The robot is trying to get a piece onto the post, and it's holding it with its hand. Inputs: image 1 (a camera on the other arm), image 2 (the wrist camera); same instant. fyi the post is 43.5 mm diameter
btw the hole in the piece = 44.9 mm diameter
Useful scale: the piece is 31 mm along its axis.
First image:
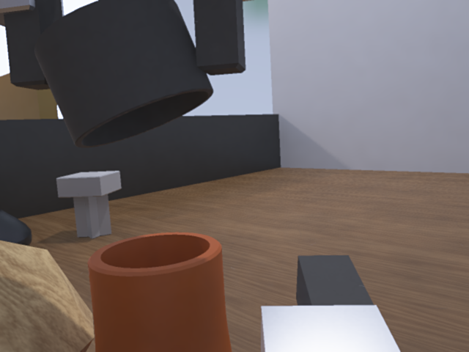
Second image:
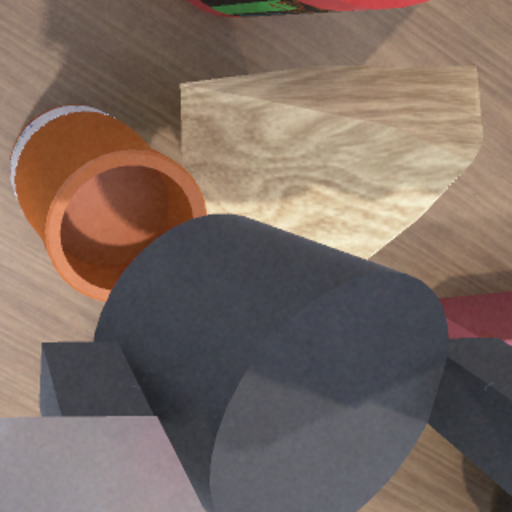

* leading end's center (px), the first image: (147, 119)
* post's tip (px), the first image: (156, 249)
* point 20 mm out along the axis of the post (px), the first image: (151, 189)
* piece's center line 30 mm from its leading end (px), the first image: (111, 36)
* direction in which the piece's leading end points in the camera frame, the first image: [0.39, 0.92, 0.04]
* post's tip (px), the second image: (126, 230)
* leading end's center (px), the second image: (194, 328)
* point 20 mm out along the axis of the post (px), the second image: (150, 257)
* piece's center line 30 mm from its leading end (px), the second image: (331, 415)
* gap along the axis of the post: 43.0 mm
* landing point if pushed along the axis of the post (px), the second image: (133, 253)
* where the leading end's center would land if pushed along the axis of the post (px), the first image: (157, 243)
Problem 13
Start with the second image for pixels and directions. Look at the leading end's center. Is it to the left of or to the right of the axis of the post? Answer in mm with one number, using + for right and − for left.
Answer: 2.4
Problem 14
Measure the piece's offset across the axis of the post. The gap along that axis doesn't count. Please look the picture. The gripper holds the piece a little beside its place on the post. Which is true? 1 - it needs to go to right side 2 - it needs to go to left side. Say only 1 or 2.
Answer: 2
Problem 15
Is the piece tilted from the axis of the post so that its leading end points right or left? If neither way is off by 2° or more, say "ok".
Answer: left
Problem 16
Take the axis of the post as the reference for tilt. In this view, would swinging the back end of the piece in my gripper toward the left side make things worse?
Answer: No
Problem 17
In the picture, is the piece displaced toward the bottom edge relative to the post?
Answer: Yes
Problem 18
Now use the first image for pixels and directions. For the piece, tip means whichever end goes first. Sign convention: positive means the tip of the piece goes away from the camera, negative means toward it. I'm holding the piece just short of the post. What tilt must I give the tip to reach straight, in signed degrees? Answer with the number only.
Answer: 8.8
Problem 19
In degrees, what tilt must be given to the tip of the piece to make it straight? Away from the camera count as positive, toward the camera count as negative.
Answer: +8.8°
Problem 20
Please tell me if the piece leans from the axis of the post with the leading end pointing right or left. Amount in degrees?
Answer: right, 18.4°
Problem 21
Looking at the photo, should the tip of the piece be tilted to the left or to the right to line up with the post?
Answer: To the left.
